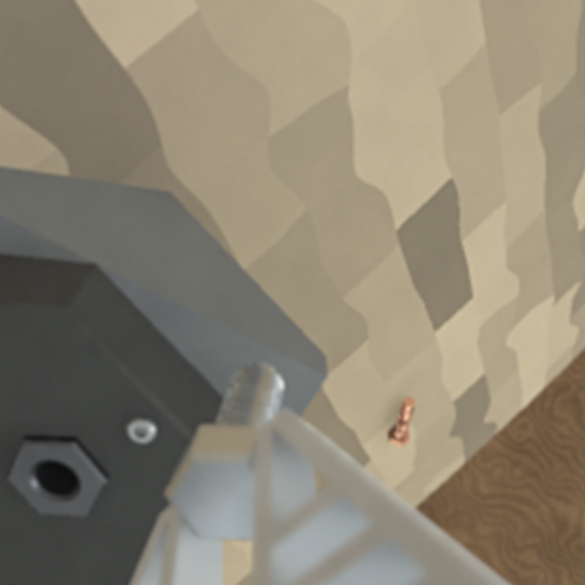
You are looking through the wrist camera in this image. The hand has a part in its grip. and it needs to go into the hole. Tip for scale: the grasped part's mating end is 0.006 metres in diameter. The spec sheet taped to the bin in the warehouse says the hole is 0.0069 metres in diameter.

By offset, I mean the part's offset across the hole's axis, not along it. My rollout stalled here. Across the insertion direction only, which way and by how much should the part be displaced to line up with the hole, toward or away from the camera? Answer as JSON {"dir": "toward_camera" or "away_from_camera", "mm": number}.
{"dir": "away_from_camera", "mm": 35.8}
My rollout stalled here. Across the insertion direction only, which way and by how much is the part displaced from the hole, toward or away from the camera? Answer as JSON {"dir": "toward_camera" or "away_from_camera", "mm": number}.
{"dir": "toward_camera", "mm": 35.8}
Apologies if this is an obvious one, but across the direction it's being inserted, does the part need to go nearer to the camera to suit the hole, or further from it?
further
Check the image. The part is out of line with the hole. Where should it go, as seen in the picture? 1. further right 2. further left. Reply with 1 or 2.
2
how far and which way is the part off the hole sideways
21.4 mm right
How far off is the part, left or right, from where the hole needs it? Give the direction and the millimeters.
21.4 mm right
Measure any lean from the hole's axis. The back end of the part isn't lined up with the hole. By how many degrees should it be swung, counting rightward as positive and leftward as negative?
+6°
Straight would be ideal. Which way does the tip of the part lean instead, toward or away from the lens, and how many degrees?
Away from the lens, 4°
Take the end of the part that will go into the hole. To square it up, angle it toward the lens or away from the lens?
Toward the lens
